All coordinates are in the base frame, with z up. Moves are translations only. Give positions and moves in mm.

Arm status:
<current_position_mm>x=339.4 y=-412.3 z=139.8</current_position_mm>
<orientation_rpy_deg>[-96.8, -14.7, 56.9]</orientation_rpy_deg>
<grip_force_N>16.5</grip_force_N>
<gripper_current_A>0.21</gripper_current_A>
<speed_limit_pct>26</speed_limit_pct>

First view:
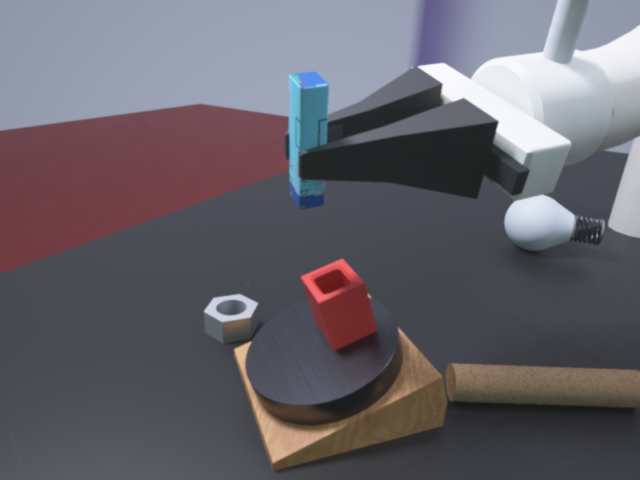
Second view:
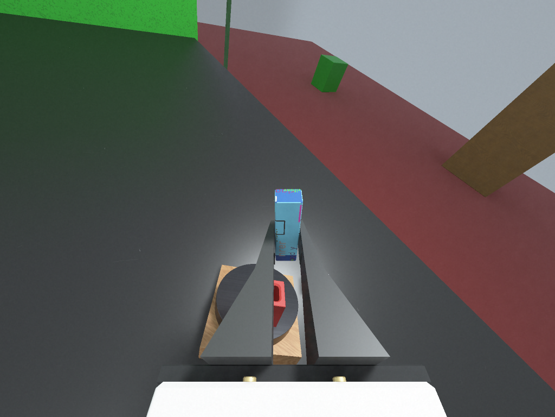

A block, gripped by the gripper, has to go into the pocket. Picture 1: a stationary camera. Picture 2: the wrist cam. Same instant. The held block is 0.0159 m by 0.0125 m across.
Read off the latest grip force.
16.5 N
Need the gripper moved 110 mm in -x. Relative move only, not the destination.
x=-110.0 y=0.0 z=0.0
